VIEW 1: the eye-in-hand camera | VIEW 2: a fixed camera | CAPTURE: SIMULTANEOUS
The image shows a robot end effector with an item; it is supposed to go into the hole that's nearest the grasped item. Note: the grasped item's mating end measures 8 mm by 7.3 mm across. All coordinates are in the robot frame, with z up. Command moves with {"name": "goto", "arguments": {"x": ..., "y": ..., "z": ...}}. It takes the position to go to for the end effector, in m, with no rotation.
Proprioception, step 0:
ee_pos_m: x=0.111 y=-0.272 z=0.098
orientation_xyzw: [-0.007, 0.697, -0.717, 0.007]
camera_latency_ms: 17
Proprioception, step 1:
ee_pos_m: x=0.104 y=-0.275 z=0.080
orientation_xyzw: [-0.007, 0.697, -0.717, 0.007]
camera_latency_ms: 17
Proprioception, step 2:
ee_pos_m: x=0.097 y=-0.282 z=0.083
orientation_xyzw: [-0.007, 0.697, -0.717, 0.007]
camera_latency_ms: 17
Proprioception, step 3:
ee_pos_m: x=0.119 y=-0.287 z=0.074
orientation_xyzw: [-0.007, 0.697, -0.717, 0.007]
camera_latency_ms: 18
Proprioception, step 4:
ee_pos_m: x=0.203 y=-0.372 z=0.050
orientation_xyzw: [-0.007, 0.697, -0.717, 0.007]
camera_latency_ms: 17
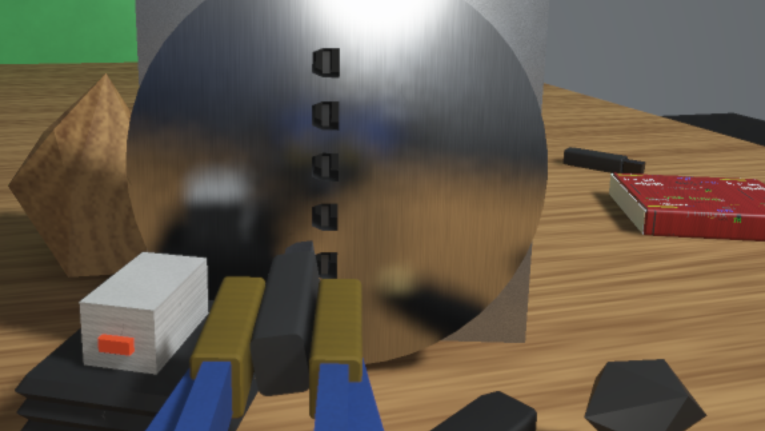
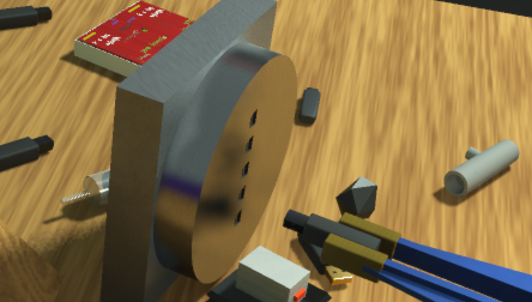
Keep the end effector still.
{"name": "goto", "arguments": {"x": 0.203, "y": -0.372, "z": 0.050}}
